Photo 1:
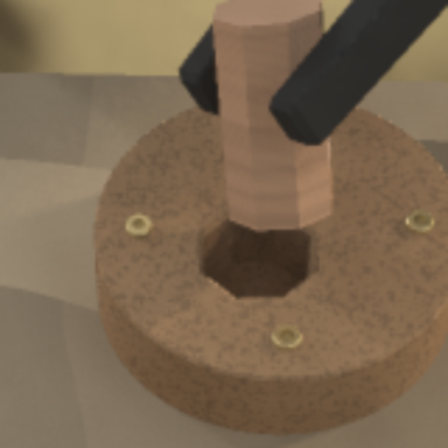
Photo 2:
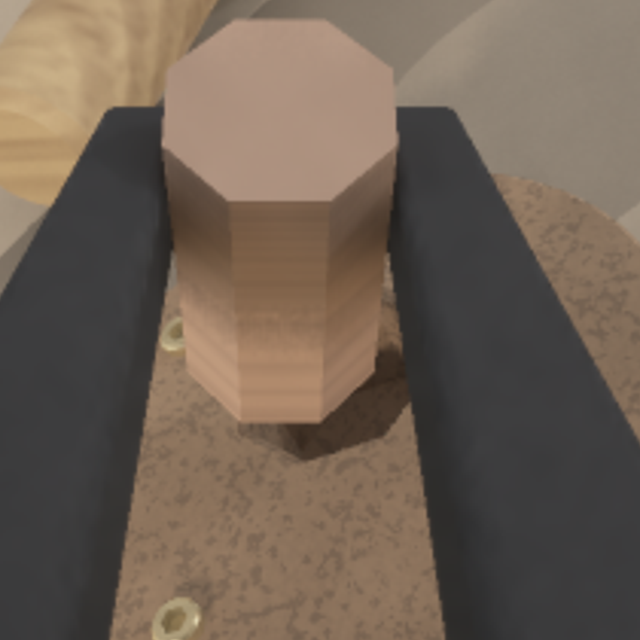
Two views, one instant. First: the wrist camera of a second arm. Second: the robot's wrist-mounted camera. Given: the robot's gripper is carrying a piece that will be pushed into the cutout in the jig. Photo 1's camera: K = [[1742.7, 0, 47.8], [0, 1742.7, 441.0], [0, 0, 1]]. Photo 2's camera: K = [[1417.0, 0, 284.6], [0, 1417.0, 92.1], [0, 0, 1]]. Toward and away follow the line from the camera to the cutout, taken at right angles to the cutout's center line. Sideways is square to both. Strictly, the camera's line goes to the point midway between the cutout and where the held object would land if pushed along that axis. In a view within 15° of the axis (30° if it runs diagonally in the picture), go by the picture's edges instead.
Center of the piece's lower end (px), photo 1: x=281, y=208
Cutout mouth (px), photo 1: x=257, y=251
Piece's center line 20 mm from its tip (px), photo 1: x=273, y=92
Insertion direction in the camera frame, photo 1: [0.06, 0.54, 0.84]
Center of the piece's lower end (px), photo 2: x=280, y=337
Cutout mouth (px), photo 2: x=332, y=367
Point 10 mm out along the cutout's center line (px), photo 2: x=290, y=299
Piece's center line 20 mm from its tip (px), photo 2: x=280, y=213
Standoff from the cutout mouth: 9.3 mm
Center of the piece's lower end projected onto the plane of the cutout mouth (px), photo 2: x=321, y=400
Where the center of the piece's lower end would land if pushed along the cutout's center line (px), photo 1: x=278, y=244
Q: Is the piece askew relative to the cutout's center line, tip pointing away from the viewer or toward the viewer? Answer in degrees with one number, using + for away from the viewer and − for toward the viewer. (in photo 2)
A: 22.3
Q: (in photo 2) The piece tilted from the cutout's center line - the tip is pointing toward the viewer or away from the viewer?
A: Away
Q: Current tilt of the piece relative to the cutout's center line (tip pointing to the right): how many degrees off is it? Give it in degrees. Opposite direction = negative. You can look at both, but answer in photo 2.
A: -15.5
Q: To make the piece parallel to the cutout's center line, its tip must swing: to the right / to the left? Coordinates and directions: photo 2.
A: Right
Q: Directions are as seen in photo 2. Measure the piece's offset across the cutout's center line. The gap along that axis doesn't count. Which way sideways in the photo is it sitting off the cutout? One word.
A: left
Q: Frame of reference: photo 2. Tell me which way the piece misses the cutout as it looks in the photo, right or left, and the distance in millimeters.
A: Left, 2.5 millimeters
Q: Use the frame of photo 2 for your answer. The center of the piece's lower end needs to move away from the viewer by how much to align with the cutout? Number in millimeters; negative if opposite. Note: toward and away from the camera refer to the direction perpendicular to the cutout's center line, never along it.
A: 2.8
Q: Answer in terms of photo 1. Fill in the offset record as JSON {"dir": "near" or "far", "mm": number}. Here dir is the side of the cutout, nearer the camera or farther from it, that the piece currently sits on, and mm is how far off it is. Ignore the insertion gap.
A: {"dir": "far", "mm": 1.8}
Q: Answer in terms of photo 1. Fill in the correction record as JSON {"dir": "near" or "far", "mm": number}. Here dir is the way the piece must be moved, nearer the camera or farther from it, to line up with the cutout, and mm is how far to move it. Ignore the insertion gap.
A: {"dir": "near", "mm": 1.8}
